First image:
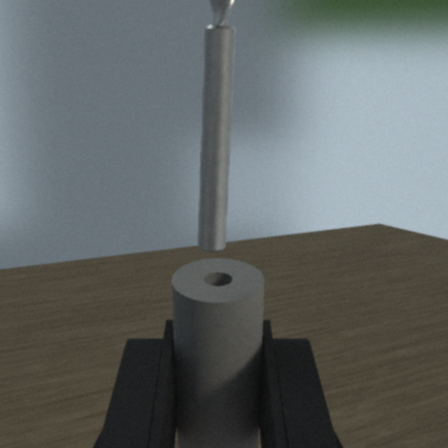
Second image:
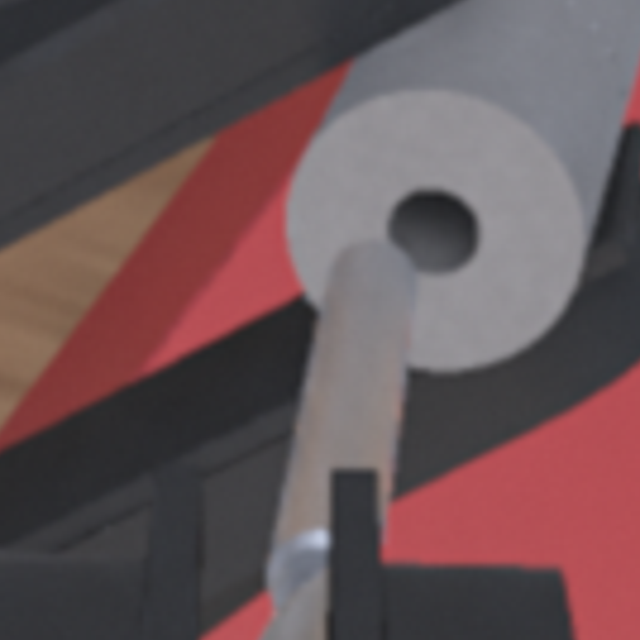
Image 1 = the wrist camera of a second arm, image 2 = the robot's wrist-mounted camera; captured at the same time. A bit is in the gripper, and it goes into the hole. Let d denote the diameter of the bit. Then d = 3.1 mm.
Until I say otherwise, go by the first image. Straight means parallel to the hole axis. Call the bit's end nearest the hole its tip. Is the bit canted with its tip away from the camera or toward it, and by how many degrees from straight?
Tip toward the camera, 6°
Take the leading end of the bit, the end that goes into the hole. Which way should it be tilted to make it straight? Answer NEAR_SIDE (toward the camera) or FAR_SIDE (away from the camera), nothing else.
FAR_SIDE
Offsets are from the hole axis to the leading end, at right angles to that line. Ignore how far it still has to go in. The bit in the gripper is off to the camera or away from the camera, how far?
To the camera, 1.2 mm.
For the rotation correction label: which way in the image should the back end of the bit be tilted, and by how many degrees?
Left, 2°
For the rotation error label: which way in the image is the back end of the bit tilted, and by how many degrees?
Right, 2°
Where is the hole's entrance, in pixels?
[217, 279]
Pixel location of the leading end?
[211, 248]
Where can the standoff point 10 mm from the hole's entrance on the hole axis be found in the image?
[217, 196]
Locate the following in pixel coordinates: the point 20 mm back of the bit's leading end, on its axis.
[218, 56]
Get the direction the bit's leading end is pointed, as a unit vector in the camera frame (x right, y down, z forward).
[-0.04, 0.93, 0.36]
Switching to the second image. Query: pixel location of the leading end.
[373, 278]
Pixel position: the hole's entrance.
[433, 231]
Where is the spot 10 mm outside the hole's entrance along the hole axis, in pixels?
[387, 345]
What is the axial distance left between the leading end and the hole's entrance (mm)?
4.5 mm
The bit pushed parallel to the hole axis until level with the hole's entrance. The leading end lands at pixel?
[394, 230]
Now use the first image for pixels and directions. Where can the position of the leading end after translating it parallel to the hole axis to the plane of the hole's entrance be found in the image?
[211, 284]
